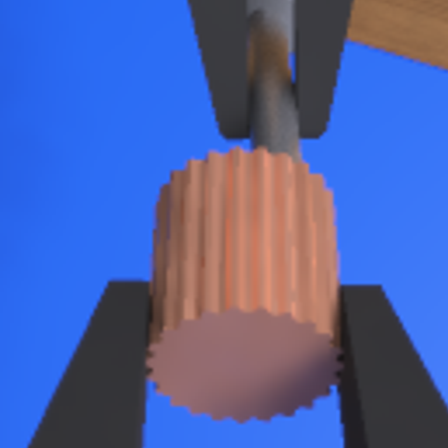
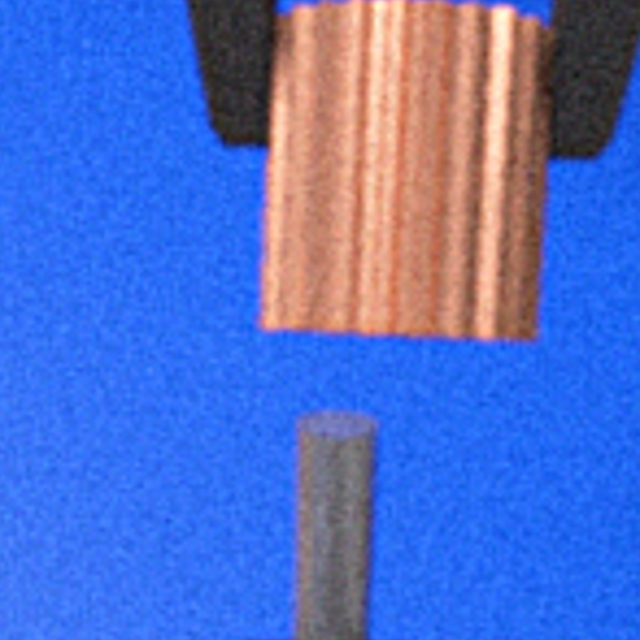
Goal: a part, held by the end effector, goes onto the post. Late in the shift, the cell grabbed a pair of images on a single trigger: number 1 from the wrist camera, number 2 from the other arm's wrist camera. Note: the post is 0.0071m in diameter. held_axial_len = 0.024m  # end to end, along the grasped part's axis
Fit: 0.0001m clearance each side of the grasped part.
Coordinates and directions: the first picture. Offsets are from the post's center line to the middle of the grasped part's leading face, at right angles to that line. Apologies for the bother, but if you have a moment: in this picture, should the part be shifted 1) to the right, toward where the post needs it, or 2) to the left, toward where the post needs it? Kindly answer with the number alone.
1
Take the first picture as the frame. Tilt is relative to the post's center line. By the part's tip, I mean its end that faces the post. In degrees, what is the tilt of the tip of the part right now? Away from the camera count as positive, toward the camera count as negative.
-16.7°
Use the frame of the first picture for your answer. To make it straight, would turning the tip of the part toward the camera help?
No
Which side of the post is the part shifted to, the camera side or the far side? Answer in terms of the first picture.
The camera side, 3 mm.
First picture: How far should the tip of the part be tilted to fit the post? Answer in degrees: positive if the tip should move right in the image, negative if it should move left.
-2.2°
